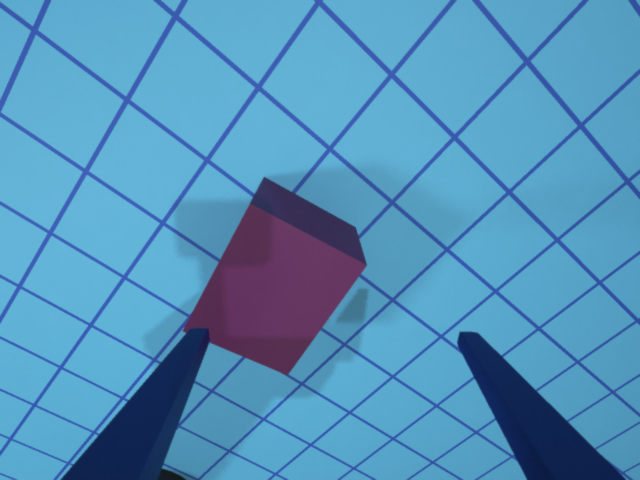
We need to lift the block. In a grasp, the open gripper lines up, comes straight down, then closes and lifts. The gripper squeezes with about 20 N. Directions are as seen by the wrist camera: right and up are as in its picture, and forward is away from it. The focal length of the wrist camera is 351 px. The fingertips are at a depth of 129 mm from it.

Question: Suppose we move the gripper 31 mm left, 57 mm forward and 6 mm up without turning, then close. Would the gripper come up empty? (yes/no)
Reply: no

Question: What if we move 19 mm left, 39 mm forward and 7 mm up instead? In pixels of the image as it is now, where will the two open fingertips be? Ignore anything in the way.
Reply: (195, 297) and (387, 300)
